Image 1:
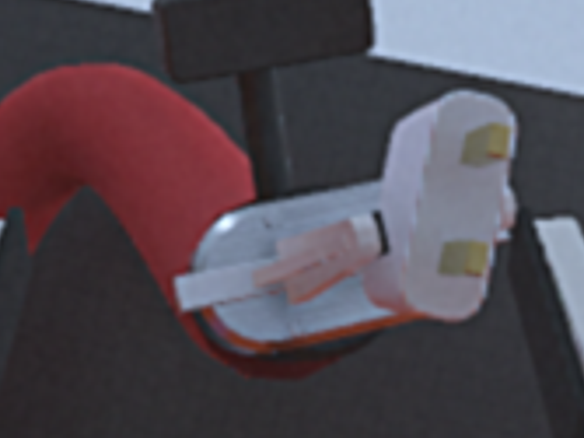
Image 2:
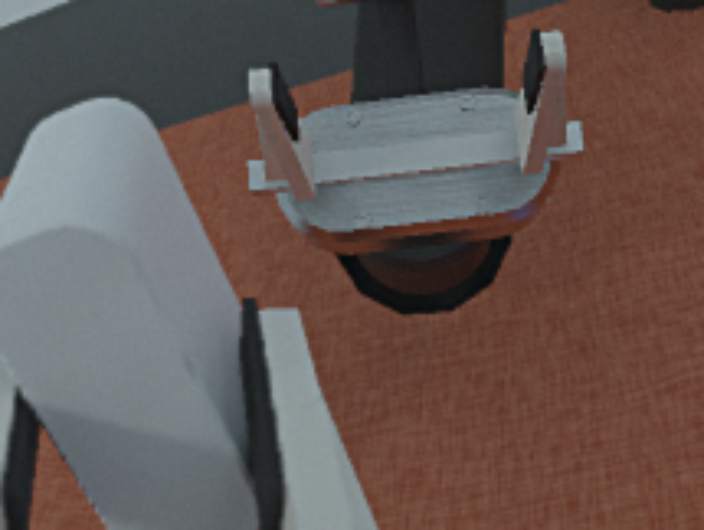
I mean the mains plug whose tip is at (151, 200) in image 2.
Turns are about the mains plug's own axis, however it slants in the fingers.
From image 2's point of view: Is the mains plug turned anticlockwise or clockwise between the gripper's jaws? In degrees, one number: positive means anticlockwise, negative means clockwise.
25

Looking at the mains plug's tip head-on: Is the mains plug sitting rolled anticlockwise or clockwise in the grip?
clockwise

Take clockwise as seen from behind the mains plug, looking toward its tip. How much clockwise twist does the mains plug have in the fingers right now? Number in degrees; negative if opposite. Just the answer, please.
-25
